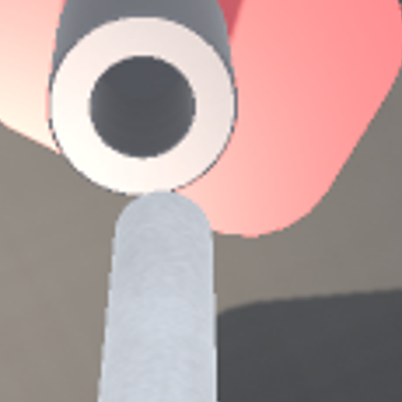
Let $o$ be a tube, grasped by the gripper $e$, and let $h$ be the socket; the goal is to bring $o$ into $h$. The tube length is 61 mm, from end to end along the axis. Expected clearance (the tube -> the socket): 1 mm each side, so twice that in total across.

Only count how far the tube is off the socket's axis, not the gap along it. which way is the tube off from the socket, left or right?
right
